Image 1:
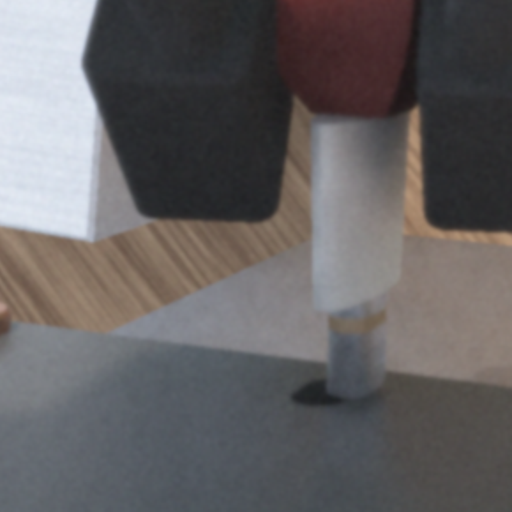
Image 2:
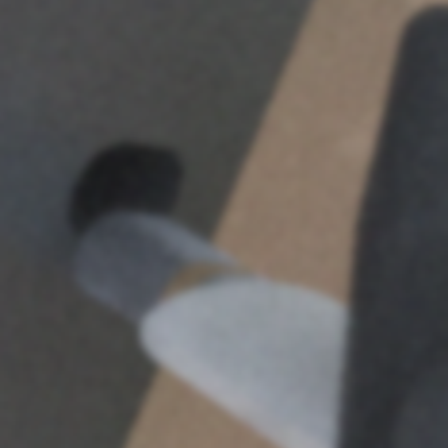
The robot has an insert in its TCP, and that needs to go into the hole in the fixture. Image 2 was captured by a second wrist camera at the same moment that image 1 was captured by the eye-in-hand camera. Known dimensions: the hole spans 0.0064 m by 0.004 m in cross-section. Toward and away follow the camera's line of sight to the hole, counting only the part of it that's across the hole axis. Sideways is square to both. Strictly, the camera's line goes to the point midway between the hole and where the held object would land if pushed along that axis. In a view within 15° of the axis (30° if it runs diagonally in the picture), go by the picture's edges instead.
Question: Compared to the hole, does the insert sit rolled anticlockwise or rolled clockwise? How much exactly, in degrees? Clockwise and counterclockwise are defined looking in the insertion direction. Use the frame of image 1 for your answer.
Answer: 0°
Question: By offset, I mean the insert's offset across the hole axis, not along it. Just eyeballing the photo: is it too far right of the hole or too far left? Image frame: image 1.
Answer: It's too far right.
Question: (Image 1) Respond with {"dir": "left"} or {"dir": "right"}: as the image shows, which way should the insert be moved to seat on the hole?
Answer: {"dir": "left"}
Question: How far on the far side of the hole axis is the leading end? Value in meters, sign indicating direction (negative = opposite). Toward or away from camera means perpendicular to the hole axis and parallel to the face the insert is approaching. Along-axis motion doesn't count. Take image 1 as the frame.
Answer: 0.000
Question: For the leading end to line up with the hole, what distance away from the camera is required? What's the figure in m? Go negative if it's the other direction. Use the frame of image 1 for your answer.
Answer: 0.000
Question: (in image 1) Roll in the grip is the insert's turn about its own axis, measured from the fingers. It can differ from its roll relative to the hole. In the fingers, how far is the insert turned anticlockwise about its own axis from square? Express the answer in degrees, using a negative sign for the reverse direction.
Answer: -16
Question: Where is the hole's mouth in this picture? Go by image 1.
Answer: (325, 392)
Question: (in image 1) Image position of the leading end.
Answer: (356, 386)
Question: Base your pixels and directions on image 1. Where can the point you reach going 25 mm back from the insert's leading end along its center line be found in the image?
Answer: (365, 38)
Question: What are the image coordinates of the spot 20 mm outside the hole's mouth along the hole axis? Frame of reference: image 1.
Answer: (334, 115)
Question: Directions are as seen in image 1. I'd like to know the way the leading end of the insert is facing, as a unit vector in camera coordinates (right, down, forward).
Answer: [-0.03, 1.00, 0.06]
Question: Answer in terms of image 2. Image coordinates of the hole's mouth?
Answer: (126, 193)
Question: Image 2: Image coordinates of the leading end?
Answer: (122, 251)
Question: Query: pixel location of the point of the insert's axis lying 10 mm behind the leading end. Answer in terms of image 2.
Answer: (310, 368)
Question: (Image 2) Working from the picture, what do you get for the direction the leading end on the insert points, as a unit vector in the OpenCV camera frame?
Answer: [-0.75, -0.32, 0.58]
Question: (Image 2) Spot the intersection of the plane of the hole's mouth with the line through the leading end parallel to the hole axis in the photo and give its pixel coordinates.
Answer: (113, 245)
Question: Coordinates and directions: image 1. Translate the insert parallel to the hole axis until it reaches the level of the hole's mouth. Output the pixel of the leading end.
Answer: (355, 393)
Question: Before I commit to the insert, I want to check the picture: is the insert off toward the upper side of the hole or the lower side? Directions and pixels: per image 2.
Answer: It's off toward the lower side in the picture.
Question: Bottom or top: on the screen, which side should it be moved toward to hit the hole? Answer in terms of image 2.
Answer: top
